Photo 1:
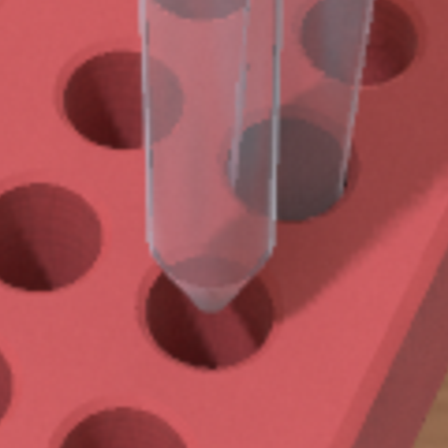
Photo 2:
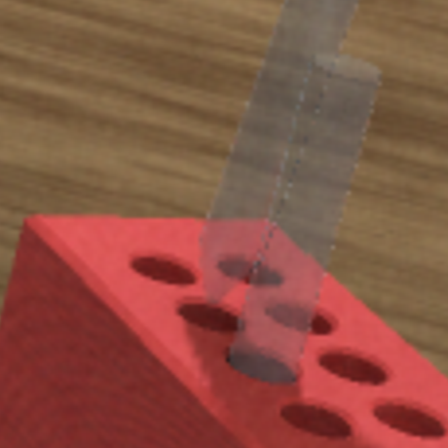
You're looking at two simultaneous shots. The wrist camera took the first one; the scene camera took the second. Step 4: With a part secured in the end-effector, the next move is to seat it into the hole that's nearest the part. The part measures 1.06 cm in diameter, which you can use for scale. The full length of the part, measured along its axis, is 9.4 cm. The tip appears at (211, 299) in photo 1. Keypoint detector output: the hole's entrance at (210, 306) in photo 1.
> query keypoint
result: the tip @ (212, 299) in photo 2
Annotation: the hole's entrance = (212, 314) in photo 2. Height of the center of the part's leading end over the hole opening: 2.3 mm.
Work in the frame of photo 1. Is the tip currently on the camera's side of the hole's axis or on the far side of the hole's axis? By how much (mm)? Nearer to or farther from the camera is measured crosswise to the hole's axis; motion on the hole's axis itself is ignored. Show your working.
Photo 1: tip at (211, 299), hole at (210, 306)
Photo 2: tip at (212, 299), hole at (212, 314)
Let g be the gap along the axis, d the offset away from photo 1's camera, and s the offset to the right in photo 1
s ≈ 0.0 mm
In photo 1 it looks 0.5 mm out along the axis: 0.51 g + 0.86 d = 0.5
In photo 2 it looks 2.3 mm out along the axis: 0.92 g - 0.22 d - 0.32 s = 2.3
Solving: g = 2.3 mm, d = -0.8 mm
Answer: camera's side, 0.8 mm
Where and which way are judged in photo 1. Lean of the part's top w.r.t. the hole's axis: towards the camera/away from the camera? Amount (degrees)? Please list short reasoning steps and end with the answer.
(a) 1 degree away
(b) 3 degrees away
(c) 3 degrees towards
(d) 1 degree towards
If it were straight, the part would be seen about 31° from end-on
It's seen about 34° from end-on
Its top leans 34 - 31 = 3° away from the camera, so its tip points towards the camera
Answer: b
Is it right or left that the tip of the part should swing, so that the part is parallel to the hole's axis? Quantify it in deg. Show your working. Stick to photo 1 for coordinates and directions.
Tip at (211, 299)
30 mm back along its center line: (211, 77)
If it were straight, that would be at (230, 96)
The difference has a component of 21.2 px left
At about 13.08 px/mm, that's 21.2 / 13.08 = 1.6 mm
Its top leans asin(1.6 / 30) = 3° that way, so its tip points right
Answer: left, 3 degrees
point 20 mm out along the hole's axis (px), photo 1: (222, 178)
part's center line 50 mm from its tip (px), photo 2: (312, 25)
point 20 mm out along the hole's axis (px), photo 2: (242, 205)
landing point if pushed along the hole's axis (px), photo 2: (208, 312)
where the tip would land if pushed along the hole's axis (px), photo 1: (209, 313)
